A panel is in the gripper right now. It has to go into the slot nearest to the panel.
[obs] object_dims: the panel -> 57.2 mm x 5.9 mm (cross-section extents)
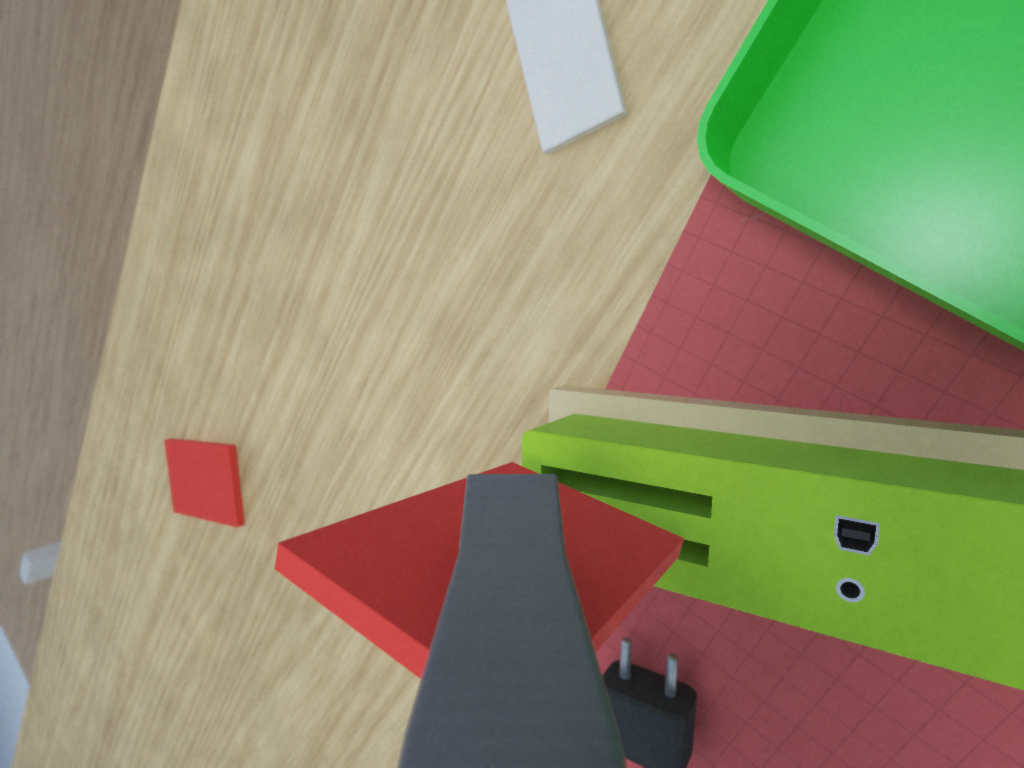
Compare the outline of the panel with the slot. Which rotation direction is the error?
Clockwise
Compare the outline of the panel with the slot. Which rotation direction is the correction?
Counterclockwise
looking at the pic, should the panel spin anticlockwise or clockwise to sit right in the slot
anticlockwise
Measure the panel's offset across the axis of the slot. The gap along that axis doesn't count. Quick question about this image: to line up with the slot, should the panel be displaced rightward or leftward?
It should be displaced rightward.
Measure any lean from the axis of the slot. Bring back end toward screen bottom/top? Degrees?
Toward screen bottom, 3.0°
